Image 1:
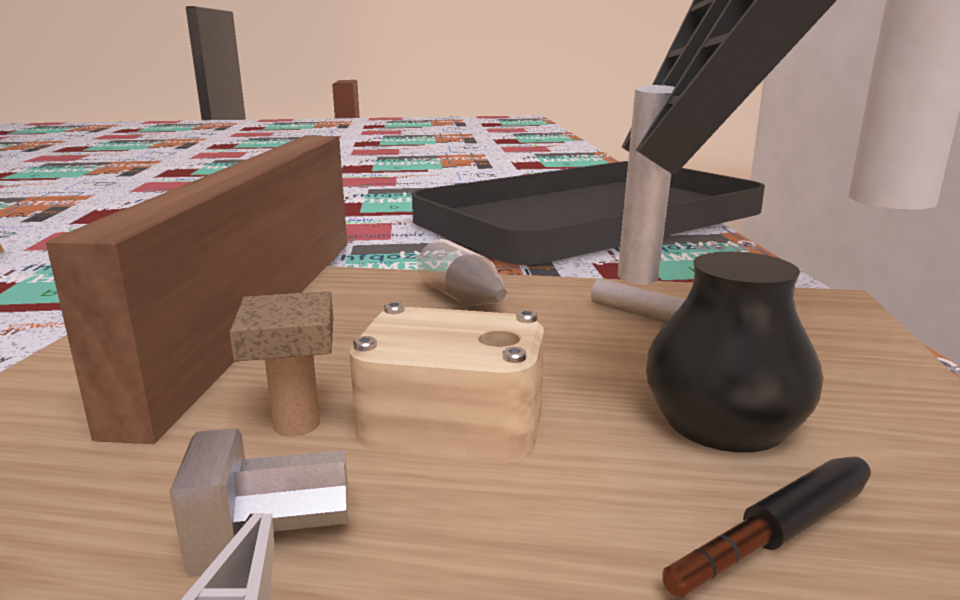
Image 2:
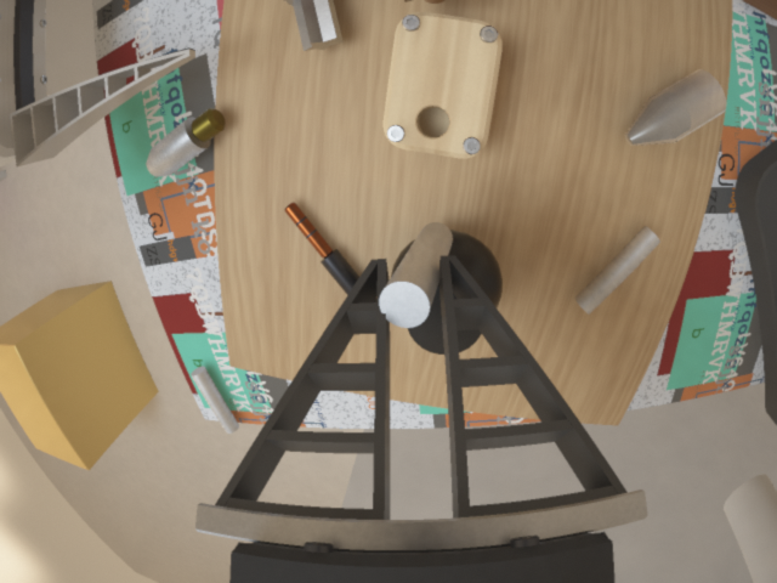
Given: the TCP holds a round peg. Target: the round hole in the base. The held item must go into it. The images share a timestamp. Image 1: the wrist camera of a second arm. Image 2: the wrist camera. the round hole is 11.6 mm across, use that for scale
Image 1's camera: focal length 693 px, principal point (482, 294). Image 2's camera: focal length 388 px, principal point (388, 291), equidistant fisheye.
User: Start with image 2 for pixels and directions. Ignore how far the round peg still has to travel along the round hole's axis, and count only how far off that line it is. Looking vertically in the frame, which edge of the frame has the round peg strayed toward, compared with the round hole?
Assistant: The bottom edge
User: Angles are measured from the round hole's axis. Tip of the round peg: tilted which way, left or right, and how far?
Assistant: 6° to the right
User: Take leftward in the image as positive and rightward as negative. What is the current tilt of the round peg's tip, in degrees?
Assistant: -6°
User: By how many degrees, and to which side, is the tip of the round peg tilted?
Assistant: 6° to the right
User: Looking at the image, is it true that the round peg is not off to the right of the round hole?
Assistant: No
